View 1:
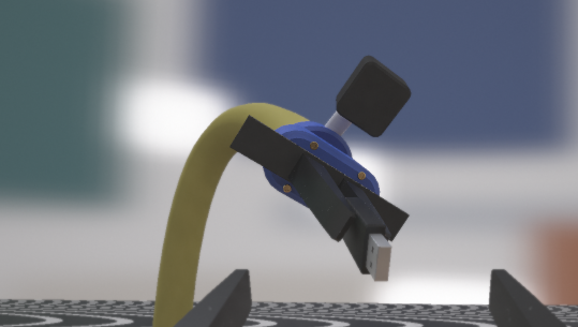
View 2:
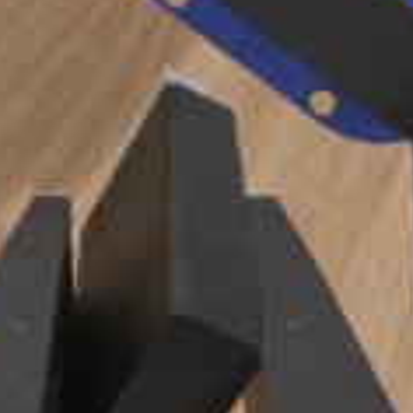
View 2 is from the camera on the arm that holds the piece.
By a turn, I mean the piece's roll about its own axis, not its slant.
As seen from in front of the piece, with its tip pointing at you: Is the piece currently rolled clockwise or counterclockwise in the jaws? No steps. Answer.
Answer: counterclockwise

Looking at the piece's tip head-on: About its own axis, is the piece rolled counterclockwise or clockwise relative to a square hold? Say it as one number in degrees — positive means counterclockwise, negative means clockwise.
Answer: 28

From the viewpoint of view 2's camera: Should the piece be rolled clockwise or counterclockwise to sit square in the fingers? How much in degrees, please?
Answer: counterclockwise, 28 degrees

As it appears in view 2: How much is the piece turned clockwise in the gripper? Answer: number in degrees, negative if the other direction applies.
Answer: 28

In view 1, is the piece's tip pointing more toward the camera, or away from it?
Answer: toward
